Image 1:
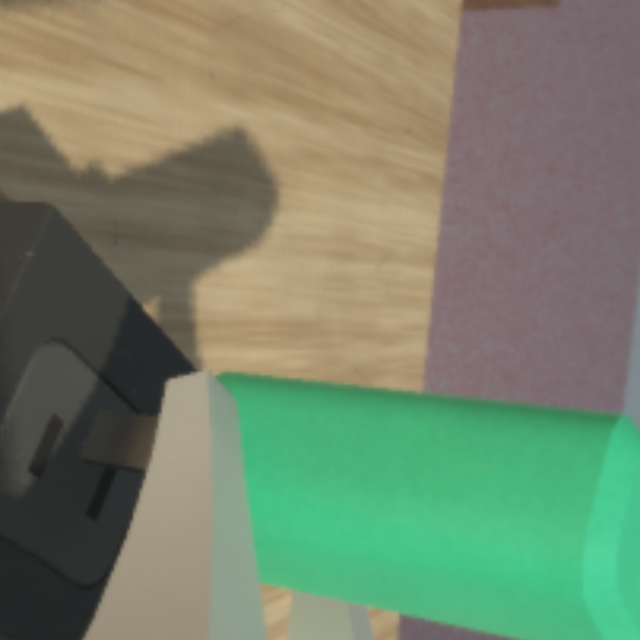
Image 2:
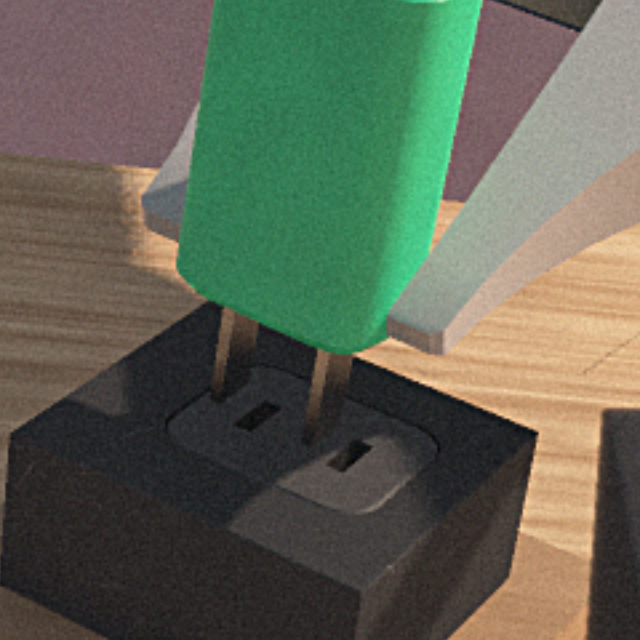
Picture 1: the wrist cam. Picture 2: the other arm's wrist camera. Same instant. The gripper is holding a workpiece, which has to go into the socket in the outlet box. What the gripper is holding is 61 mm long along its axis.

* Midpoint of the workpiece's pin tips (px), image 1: x=118, y=459
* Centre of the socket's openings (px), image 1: x=75, y=469
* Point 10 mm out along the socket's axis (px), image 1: x=145, y=482
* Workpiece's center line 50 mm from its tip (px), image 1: x=529, y=527
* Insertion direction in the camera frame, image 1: [-0.87, -0.14, 0.47]
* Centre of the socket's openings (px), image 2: x=303, y=435
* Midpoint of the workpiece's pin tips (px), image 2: x=273, y=415
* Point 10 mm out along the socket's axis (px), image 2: x=313, y=363
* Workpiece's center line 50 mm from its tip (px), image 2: x=342, y=25
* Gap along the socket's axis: 3.2 mm
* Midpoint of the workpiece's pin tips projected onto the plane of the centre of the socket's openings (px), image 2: x=270, y=438
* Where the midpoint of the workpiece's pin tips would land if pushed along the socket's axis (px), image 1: x=96, y=455
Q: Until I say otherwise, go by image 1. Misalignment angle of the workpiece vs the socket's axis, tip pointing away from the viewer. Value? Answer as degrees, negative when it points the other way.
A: 2
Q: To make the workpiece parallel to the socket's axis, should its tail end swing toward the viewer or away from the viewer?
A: Away
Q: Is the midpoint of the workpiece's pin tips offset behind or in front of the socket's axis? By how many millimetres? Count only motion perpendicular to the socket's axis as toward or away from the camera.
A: Behind, 3.5 mm
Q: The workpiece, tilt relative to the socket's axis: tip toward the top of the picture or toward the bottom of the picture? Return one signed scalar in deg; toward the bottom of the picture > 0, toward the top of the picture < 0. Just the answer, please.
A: 1
